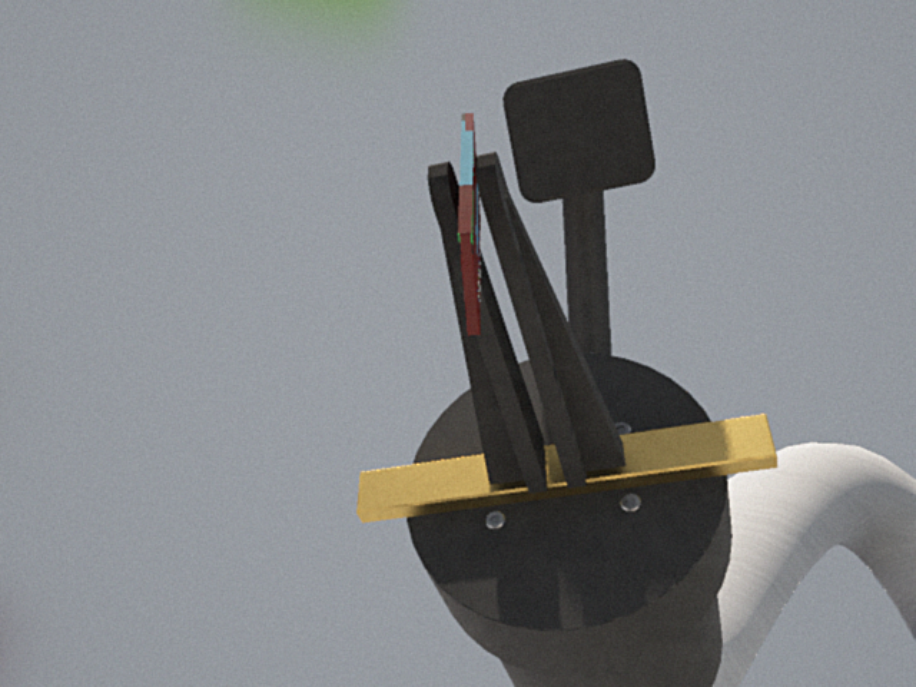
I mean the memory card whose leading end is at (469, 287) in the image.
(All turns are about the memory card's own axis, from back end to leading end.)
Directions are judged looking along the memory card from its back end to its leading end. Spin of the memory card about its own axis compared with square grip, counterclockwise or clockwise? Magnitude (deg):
10° counterclockwise
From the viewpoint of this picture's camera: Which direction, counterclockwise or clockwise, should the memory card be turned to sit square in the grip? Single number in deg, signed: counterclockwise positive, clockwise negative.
+10
